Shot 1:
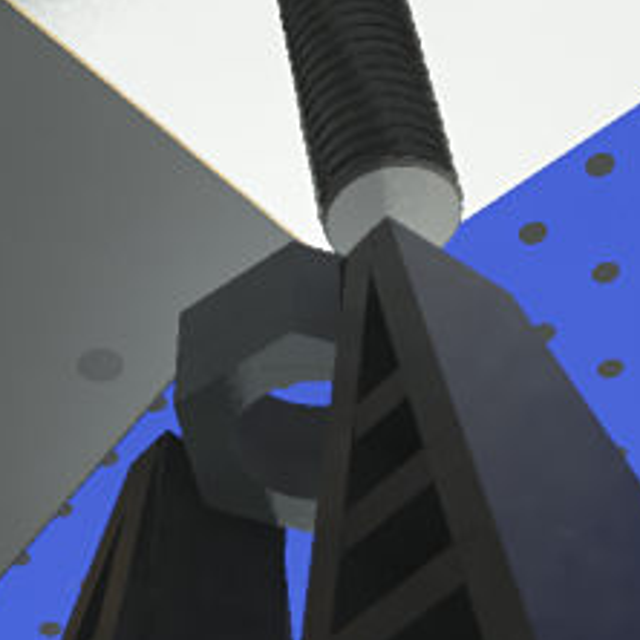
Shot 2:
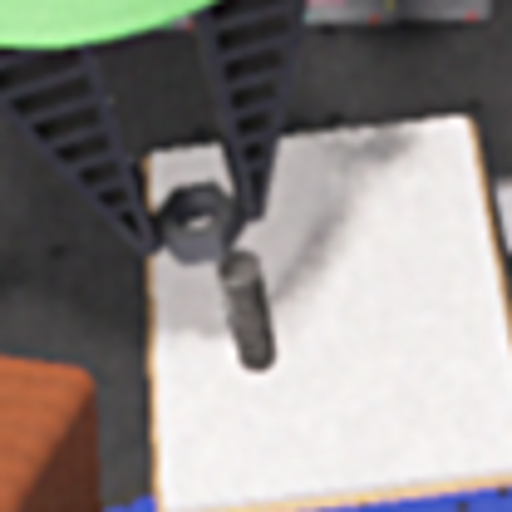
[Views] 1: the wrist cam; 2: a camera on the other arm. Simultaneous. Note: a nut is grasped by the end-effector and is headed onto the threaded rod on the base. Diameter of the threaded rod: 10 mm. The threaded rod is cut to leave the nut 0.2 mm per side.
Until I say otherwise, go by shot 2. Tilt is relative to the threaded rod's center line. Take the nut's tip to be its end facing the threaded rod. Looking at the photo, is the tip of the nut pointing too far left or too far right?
It's pointing too far right.

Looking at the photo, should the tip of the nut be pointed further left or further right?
It should be pointed further left.

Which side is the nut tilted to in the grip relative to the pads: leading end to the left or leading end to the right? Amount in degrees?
Can't tell exactly from this view: somewhere between 23° left and 6° right. I'd look again from closer, or from another side.

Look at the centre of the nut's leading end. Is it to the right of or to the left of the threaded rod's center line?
left

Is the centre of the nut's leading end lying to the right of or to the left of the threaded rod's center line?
left

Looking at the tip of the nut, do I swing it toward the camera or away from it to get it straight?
Away

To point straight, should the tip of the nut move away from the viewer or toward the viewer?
away

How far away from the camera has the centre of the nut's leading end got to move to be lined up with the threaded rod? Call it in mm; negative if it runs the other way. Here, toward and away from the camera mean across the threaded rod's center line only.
-2.9

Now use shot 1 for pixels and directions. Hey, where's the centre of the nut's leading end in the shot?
(317, 347)

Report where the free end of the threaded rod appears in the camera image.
(393, 218)

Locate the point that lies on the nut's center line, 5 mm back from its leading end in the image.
(317, 402)

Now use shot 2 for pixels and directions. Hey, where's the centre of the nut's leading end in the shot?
(203, 237)

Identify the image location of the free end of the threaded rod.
(238, 266)

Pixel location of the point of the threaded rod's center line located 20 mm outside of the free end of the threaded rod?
(226, 209)

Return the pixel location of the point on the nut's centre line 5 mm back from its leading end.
(198, 221)

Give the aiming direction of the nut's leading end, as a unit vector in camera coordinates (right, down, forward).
[0.09, 0.66, 0.75]

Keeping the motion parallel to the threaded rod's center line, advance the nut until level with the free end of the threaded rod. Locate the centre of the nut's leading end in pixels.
(208, 261)

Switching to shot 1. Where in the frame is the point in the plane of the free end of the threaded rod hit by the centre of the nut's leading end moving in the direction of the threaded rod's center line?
(300, 253)

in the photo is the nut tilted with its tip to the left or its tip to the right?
right

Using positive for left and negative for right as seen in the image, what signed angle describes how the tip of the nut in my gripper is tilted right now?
-7°

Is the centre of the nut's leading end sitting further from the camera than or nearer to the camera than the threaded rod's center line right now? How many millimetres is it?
further, 1.3 mm

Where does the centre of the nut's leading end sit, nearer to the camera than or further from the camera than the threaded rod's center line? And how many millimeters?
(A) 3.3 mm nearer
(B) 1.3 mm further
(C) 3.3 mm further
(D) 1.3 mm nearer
B
